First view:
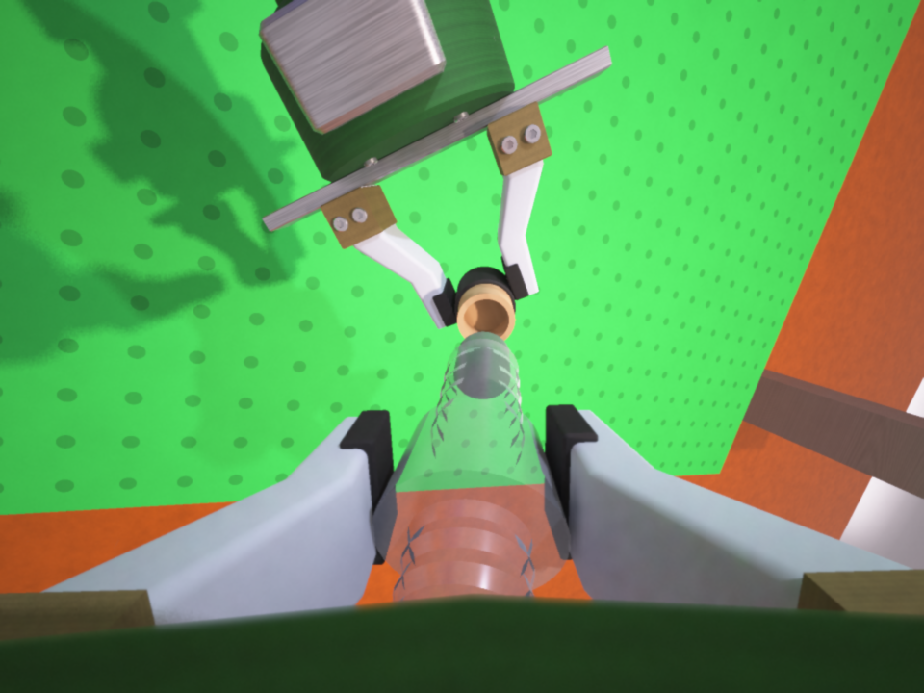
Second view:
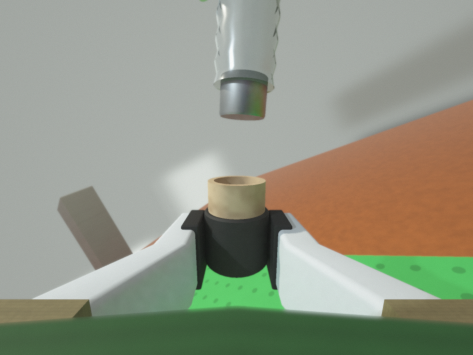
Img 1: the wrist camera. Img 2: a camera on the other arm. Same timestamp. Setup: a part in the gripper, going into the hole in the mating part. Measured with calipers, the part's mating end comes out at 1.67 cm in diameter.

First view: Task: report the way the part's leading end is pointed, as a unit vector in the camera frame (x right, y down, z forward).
[0.09, -0.46, 0.88]
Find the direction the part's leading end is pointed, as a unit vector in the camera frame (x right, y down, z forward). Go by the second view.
[-0.06, 0.98, 0.17]
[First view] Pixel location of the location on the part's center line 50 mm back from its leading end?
(474, 472)
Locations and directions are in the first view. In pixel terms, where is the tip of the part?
(483, 353)
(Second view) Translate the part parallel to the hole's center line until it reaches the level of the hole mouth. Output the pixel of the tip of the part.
(241, 179)
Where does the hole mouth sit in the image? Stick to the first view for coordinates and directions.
(486, 321)
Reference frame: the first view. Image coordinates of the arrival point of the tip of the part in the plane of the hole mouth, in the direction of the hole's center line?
(482, 324)
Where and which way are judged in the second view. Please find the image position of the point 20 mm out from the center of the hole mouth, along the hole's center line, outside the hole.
(236, 125)
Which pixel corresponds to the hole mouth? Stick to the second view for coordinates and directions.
(236, 180)
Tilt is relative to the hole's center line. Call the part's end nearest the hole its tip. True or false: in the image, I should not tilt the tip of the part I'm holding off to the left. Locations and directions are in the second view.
True
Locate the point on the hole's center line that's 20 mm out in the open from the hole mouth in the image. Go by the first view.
(487, 345)
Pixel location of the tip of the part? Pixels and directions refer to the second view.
(242, 117)
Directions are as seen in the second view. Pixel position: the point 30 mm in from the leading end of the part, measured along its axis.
(247, 25)
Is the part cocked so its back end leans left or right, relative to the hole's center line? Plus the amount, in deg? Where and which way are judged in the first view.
Left, 4°
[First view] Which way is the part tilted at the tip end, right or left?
Right
